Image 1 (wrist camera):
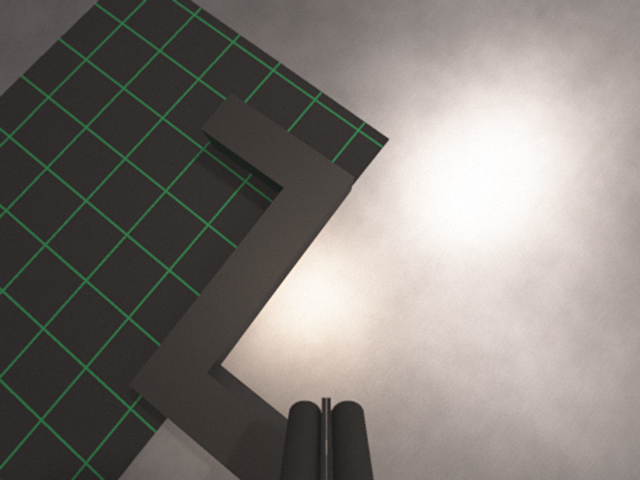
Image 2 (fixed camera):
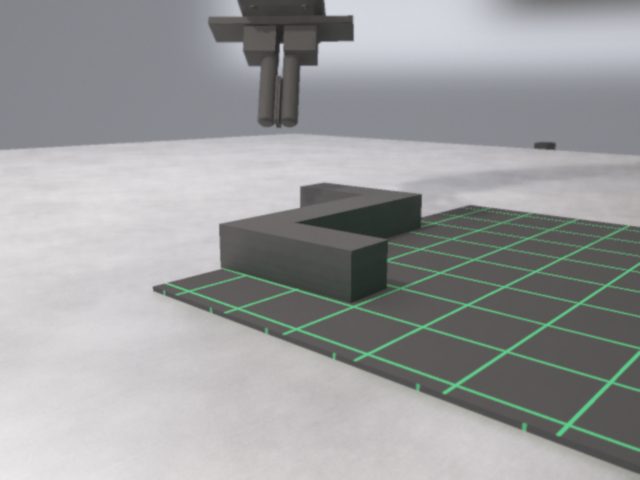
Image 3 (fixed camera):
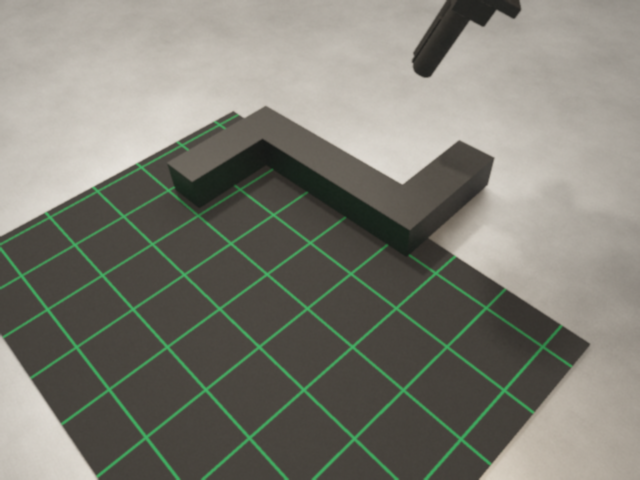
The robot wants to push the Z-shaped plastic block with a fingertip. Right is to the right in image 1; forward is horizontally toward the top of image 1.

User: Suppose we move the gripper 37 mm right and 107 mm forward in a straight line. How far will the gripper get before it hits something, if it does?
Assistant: All the way
